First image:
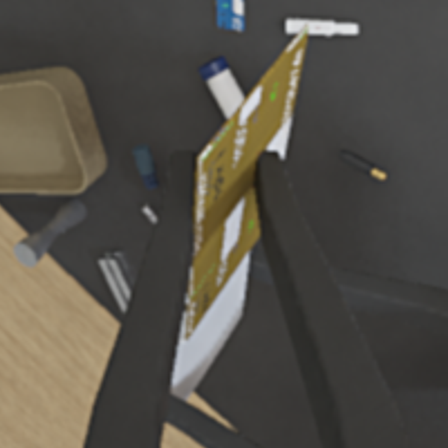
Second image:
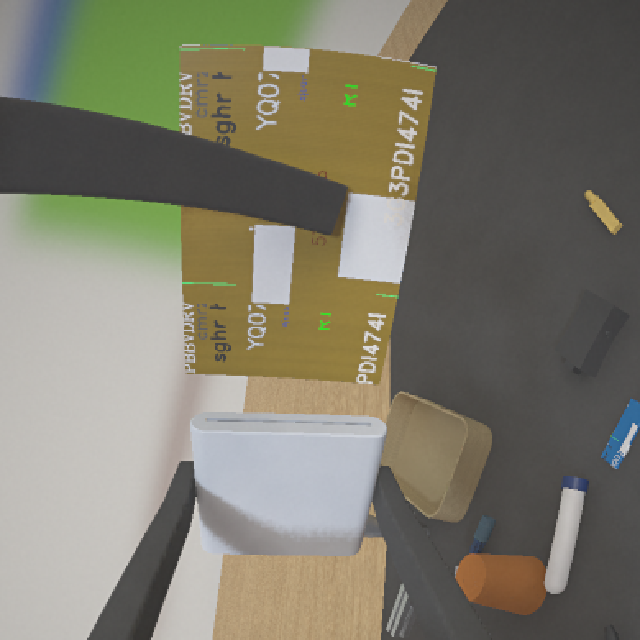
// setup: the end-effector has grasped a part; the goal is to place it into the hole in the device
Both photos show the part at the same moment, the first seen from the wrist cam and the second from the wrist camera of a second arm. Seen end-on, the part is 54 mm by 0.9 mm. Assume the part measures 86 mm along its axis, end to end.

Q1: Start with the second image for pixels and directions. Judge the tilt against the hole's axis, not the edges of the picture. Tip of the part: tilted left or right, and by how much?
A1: Left by 2°
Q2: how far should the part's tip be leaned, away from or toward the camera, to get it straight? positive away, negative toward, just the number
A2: -2°
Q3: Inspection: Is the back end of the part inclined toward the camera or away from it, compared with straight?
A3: The back end is inclined 2° toward the camera.
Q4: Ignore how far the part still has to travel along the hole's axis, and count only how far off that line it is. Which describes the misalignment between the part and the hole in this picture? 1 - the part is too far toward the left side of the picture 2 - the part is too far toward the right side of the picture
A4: 1
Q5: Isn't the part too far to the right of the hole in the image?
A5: No
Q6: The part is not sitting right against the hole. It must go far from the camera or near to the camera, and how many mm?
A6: Far from the camera, by 13.8 mm.
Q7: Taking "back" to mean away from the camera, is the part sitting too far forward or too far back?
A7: too far forward
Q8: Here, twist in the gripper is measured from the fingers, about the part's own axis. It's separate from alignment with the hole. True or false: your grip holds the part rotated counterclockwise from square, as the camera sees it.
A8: False
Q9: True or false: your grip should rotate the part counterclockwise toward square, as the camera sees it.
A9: True
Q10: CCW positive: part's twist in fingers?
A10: -32°
